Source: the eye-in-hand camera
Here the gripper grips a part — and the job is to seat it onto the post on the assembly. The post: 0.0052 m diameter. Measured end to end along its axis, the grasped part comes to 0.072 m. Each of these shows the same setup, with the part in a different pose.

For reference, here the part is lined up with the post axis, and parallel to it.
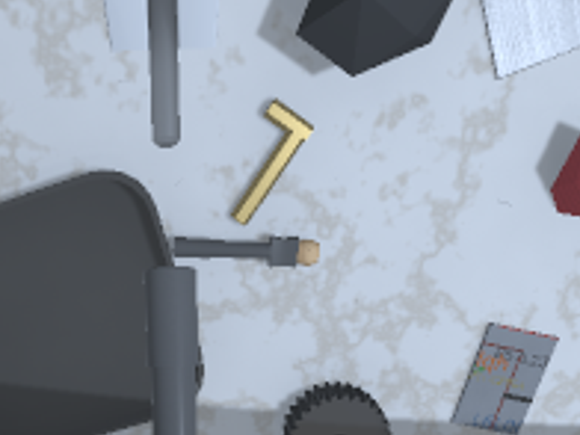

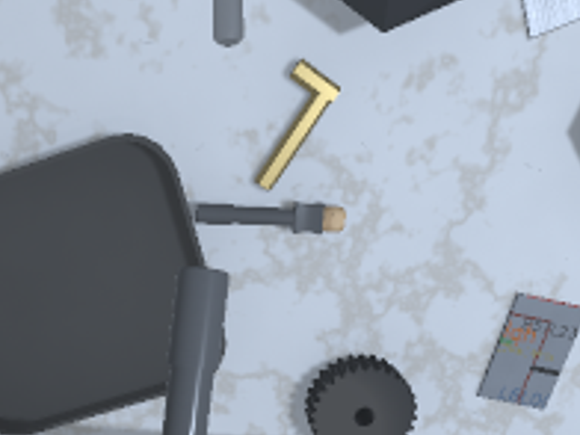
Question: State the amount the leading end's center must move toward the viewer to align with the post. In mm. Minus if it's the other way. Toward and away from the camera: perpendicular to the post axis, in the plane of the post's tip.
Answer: 7
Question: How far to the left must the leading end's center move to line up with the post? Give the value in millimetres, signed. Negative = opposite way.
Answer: -5
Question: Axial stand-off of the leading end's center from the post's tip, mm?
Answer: 38 mm

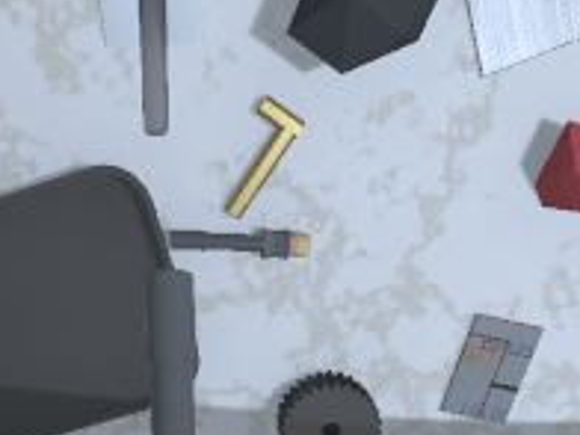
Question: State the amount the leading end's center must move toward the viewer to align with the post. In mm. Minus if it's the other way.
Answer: -3
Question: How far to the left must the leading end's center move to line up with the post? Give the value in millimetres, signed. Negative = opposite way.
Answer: 2
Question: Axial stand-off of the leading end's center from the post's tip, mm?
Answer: 29 mm

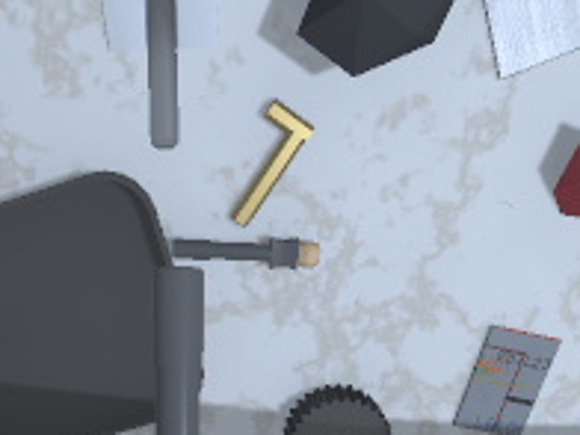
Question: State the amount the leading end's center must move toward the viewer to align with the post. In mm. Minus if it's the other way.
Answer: 3
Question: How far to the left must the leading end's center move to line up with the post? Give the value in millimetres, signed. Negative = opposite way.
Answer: 2
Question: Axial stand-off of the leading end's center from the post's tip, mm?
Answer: 21 mm

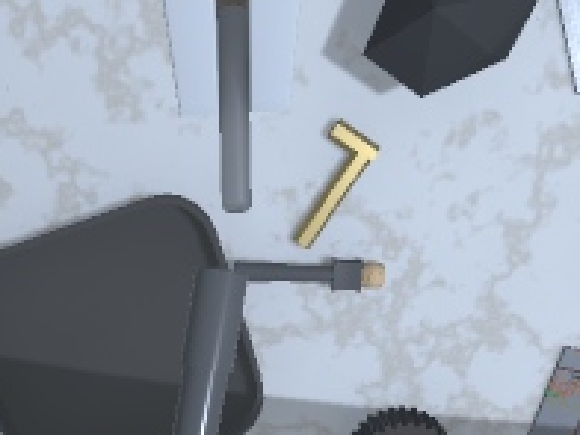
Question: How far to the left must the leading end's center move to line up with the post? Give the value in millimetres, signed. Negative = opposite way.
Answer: -3
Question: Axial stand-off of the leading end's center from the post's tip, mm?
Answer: 10 mm

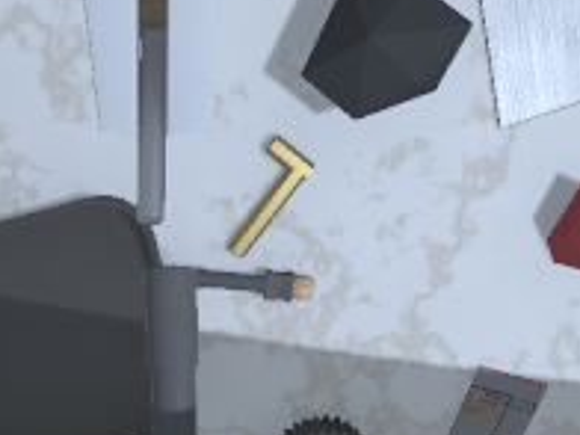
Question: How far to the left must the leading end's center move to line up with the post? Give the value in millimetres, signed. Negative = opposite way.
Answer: 4
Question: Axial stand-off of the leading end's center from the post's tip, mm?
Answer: 8 mm

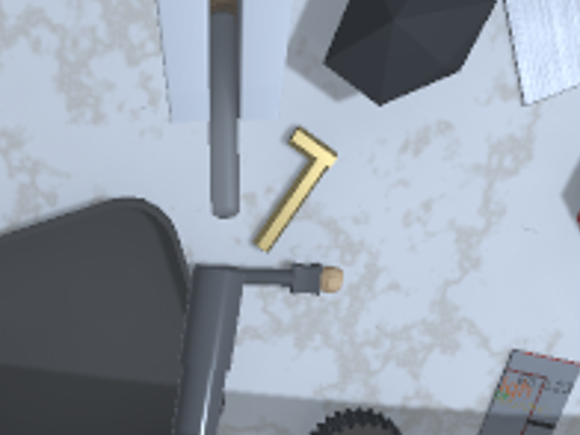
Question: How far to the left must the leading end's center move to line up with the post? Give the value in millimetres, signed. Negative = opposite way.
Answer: -1
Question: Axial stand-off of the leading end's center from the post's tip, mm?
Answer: 9 mm
